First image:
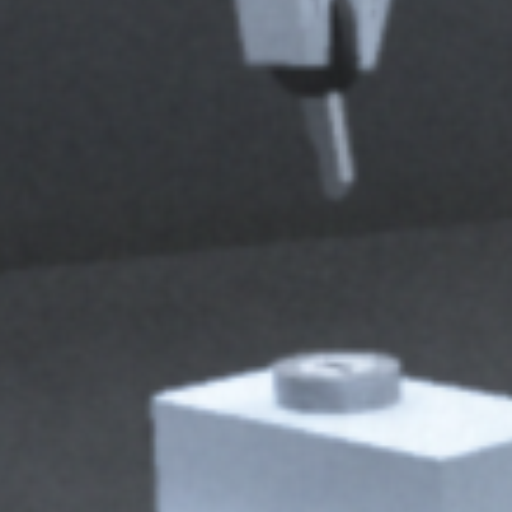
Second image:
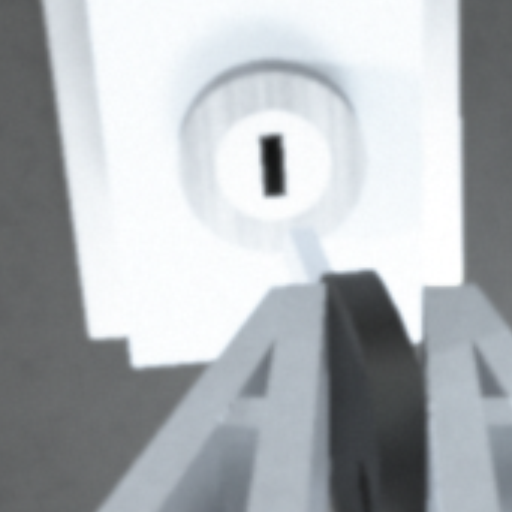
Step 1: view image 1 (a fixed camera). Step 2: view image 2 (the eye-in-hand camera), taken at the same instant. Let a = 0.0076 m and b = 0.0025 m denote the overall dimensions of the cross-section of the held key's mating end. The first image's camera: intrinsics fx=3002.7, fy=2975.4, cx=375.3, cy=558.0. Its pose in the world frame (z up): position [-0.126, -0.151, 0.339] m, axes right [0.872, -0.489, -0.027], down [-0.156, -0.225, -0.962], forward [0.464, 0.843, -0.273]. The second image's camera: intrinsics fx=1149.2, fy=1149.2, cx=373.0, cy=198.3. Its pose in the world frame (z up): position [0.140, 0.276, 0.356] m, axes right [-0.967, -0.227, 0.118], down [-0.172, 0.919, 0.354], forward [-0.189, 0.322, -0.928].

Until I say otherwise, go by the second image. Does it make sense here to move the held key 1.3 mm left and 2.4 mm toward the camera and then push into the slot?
Not yet. That move goes the wrong way. Swing the held key's tail end 6° left and 4° toward the camera, pivoting on its leading end. Move the held key 1.3 mm left and 2.4 mm away from the camera. Then push it straight in.
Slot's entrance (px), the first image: [336, 366]
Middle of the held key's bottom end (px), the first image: [335, 196]
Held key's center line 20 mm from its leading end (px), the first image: [317, 86]
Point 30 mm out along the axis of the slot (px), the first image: [331, 203]
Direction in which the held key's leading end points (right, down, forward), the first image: [0.16, 0.94, 0.30]
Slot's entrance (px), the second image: [273, 165]
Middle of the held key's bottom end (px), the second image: [296, 250]
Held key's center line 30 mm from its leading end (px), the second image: [369, 436]
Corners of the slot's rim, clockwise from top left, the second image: [257, 133], [284, 132], [288, 197], [262, 199]
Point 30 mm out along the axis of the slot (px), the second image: [284, 268]
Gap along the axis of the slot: 31.5 mm
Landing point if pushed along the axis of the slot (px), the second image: [281, 146]
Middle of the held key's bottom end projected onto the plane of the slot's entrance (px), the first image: [341, 368]
